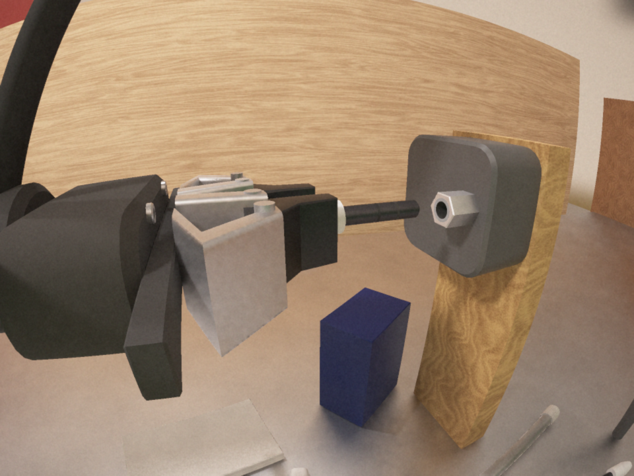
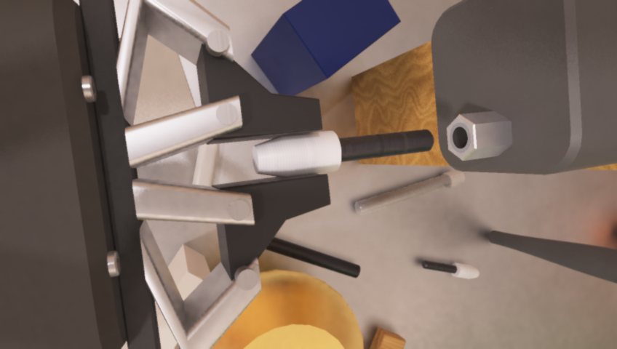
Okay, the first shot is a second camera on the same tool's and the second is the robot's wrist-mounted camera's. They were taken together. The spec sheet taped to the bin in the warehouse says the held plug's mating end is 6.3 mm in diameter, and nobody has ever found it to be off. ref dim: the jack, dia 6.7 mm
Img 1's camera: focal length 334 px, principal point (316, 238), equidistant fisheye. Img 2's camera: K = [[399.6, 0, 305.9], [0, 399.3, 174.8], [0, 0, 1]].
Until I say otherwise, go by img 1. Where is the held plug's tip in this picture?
(415, 208)

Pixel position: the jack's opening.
(441, 210)

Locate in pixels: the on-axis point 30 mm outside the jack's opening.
(372, 217)

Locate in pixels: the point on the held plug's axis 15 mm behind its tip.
(379, 212)

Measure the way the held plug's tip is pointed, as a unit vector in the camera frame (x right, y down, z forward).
[0.94, -0.12, 0.32]

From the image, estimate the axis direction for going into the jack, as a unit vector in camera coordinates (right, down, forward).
[0.94, -0.12, 0.32]

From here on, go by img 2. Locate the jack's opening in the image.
(460, 137)

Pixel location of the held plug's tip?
(429, 140)

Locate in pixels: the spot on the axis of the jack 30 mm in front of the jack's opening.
(371, 147)

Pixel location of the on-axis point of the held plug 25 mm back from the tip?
(350, 149)

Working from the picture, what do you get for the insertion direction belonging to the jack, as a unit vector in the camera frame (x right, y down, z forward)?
[0.94, -0.12, 0.32]

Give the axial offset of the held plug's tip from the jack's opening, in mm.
12

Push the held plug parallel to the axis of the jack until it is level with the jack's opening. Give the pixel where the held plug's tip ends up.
(463, 136)

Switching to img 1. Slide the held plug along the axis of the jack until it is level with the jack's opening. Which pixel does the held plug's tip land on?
(441, 206)

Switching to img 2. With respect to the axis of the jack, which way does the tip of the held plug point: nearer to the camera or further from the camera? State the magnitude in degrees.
0.0°

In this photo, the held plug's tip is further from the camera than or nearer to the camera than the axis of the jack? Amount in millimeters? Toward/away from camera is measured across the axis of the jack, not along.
1 mm nearer
